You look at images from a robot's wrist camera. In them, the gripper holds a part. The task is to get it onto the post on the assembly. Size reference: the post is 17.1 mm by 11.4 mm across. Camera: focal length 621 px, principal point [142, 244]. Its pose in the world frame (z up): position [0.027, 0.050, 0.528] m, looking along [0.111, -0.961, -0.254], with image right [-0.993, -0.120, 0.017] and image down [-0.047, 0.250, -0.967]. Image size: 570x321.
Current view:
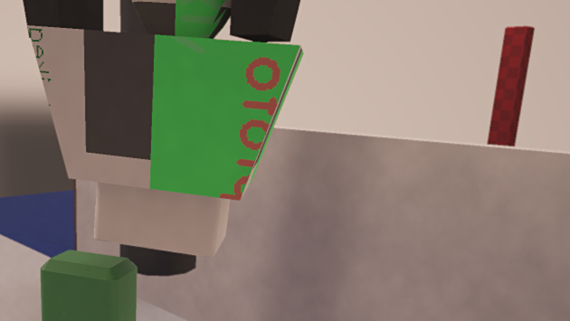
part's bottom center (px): [162, 237]
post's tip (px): [88, 258]
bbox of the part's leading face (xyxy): [91, 220, 226, 258]
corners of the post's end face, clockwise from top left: [49, 259], [69, 249], [128, 257], [110, 268]
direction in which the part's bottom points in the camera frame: [-0.08, 0.96, 0.28]
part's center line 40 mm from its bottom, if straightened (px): [167, 16]
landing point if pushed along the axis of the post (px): [161, 261]

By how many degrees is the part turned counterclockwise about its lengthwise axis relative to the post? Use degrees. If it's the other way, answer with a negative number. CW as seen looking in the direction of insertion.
9

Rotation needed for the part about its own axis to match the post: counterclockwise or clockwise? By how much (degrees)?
clockwise, 9 degrees

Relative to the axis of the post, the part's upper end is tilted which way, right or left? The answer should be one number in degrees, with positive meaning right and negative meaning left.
4

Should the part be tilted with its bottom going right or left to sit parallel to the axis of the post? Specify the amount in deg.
right, 4 degrees

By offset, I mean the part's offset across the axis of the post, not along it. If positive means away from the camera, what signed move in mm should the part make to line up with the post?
+1.8 mm

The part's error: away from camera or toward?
Toward the camera.

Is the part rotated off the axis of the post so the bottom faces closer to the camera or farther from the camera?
farther

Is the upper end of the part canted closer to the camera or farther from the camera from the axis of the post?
closer

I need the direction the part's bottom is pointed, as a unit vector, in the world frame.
[0.07, -0.02, -1.00]

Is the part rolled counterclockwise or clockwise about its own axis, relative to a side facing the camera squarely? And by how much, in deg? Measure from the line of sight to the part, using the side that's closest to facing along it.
clockwise, 12 degrees

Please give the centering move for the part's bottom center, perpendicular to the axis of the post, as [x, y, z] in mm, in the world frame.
[14.2, 0.3, 0.0]
